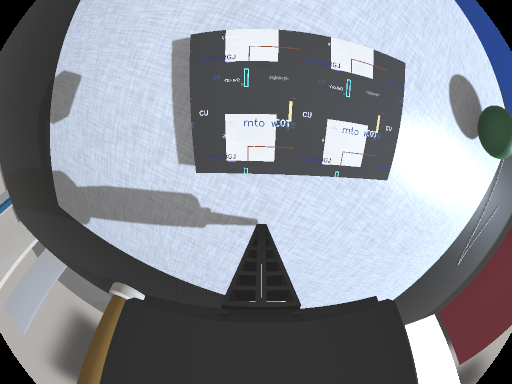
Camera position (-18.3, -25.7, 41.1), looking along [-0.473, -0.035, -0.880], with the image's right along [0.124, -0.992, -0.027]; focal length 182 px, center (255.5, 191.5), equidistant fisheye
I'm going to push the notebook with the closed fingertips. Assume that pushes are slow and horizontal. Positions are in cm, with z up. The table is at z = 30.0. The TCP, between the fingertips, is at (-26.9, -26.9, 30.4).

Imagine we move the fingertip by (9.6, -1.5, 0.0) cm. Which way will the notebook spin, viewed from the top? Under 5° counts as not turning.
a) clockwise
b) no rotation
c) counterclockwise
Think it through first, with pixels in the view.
The push goes from (261, 226) to (310, 95).
In the view, it goes mostly up.
The center of mass is at (307, 104).
The push's line passes through the center of mass.
Pushing up, through the center of mass, slides it with almost no turn.
Answer: b

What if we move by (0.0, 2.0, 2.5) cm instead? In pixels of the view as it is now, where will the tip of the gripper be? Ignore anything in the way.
(230, 247)

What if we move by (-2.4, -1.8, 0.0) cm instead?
(279, 250)

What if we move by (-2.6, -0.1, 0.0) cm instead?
(257, 250)

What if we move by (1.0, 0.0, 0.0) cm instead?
(263, 216)

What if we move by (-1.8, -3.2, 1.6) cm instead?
(298, 260)
